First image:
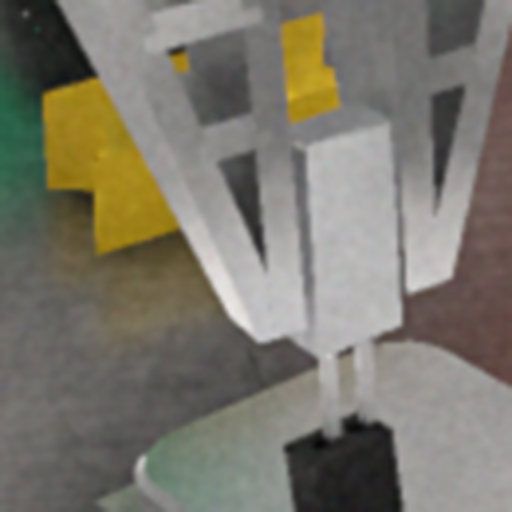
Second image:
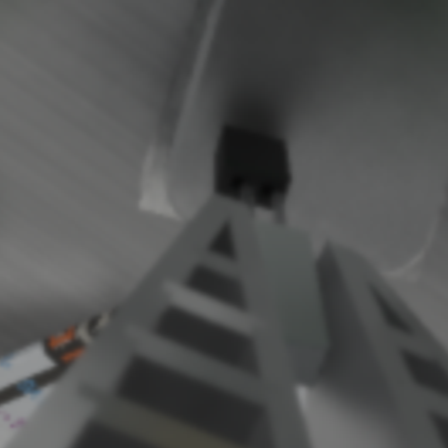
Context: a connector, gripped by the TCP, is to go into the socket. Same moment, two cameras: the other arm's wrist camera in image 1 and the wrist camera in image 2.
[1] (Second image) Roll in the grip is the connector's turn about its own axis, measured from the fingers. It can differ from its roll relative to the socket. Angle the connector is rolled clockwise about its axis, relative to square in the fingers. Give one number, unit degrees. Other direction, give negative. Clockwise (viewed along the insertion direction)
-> -10
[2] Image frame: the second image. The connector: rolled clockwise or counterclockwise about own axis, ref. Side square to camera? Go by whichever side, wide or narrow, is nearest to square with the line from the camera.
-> clockwise
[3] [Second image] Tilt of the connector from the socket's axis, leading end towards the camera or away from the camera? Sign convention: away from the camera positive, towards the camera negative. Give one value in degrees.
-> -5
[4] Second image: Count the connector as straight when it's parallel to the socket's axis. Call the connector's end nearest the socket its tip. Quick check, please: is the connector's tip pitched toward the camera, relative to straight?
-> Yes
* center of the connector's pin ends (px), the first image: (349, 427)
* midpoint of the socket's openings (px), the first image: (337, 434)
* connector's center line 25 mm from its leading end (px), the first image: (333, 151)
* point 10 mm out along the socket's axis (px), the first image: (321, 326)
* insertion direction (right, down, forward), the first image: [0.15, 0.89, 0.43]
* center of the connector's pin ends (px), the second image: (261, 193)
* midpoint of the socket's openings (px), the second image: (253, 187)
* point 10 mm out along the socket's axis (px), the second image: (256, 232)
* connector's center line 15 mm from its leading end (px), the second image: (270, 276)
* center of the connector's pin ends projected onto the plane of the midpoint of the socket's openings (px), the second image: (261, 192)
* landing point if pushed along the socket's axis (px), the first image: (350, 430)
